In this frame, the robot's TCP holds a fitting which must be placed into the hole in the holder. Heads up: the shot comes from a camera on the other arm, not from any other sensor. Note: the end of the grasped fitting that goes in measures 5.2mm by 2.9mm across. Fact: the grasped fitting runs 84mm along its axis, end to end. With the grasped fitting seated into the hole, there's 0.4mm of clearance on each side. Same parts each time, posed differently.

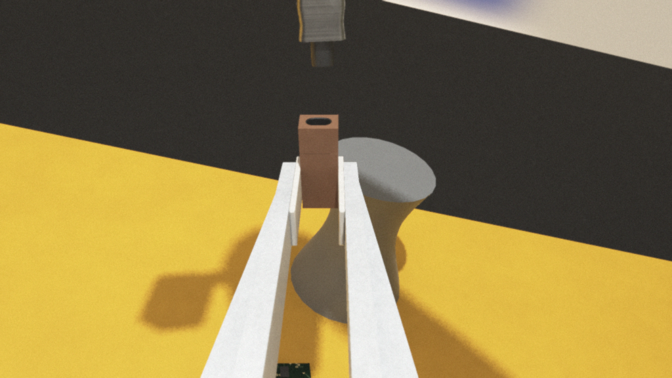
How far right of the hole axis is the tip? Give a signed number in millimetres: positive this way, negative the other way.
1

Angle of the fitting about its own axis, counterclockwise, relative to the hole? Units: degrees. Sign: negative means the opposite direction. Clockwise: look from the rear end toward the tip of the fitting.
5

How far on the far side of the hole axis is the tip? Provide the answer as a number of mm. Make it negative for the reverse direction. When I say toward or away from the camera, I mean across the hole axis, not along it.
1

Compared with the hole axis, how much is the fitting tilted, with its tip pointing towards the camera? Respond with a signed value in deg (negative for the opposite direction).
0

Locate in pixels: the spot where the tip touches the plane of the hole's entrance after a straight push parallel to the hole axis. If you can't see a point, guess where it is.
x=324, y=118

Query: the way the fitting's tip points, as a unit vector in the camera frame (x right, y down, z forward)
[0.02, 0.82, 0.57]

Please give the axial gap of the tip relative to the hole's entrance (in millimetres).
14

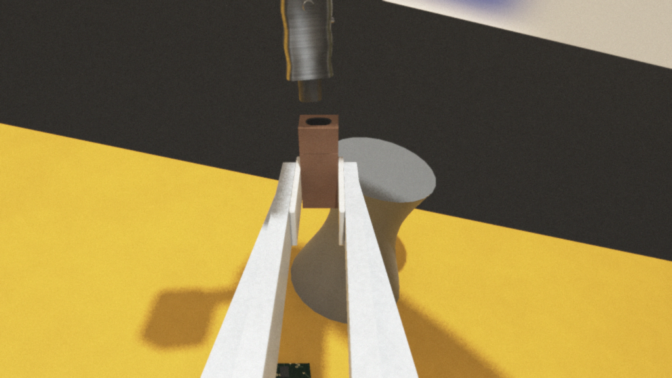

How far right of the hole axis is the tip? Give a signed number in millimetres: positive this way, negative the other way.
-2

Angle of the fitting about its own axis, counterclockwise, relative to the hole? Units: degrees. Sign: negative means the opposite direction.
10

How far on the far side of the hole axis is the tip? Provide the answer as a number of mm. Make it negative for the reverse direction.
-4

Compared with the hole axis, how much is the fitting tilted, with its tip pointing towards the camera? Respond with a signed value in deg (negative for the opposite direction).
-5

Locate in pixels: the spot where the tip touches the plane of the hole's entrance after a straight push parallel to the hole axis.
x=311, y=129

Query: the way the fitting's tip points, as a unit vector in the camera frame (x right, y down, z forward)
[0.01, 0.76, 0.66]

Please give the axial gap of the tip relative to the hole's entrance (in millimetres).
8

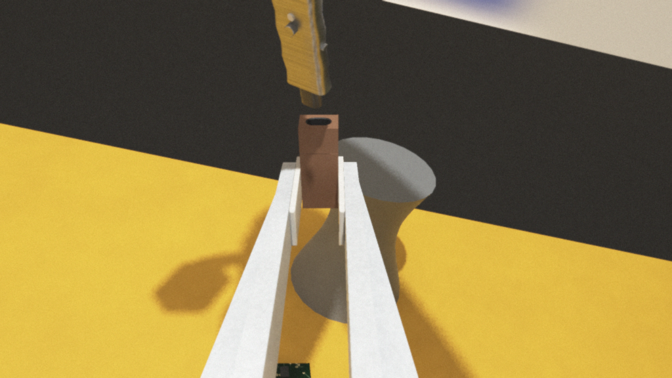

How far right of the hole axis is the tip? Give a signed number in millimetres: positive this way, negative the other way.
-1

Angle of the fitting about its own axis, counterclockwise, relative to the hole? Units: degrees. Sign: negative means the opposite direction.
-32

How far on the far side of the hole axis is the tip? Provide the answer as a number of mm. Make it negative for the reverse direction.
-3

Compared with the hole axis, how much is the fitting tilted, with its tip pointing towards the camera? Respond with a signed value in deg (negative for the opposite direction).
-20

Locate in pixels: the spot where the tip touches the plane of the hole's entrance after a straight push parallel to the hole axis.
x=313, y=126

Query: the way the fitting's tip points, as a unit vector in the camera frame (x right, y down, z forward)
[0.07, 0.56, 0.83]

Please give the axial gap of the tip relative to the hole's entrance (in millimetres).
6
